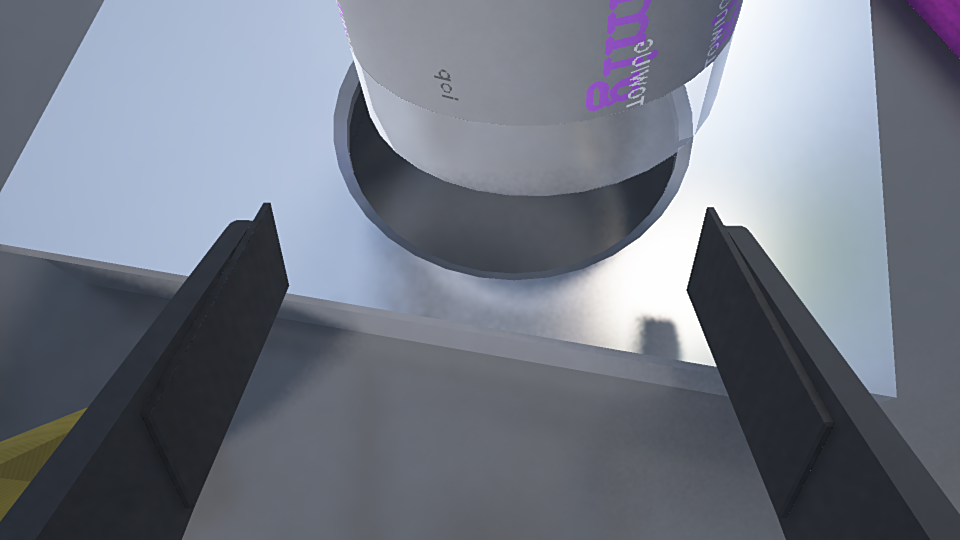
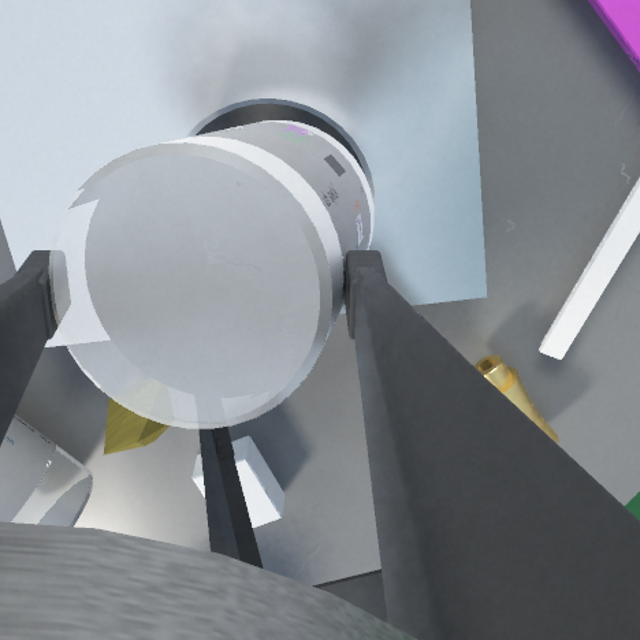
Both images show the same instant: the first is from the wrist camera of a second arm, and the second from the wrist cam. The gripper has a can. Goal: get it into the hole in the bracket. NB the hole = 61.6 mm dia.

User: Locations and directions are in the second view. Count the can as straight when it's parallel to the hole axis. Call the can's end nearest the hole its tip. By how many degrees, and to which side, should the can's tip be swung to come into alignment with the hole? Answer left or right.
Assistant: 10 degrees, left
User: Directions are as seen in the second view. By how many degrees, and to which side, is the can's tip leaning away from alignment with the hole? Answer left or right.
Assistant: 10 degrees, right
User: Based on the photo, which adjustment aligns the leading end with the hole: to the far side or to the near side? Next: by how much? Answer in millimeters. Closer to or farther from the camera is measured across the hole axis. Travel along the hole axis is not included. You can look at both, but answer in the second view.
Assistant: 0.9 mm to the far side
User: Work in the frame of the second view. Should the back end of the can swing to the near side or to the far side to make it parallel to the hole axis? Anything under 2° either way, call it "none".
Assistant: far side
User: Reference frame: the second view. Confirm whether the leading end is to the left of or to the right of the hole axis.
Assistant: right
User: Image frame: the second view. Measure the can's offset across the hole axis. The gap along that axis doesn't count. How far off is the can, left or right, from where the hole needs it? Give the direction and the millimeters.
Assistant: 4.0 mm right
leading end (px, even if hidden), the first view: (537, 76)
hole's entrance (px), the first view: (511, 113)
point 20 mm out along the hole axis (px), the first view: (515, 33)
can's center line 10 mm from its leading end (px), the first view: (536, 22)
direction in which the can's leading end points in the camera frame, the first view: [0.08, 0.58, 0.81]
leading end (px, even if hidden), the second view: (280, 215)
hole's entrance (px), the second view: (269, 203)
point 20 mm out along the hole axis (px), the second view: (265, 226)
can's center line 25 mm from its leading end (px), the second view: (263, 229)
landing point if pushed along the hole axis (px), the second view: (282, 203)
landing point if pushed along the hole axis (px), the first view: (533, 118)
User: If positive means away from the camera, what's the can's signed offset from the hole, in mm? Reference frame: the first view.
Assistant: -0.8 mm
